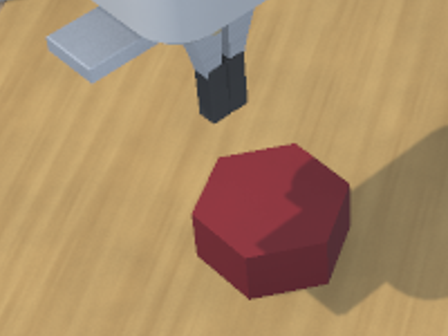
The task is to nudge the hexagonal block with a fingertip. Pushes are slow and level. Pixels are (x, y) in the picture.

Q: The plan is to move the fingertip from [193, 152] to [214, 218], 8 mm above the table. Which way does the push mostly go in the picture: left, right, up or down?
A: down

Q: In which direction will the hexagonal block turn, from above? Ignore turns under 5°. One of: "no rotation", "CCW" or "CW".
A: CCW
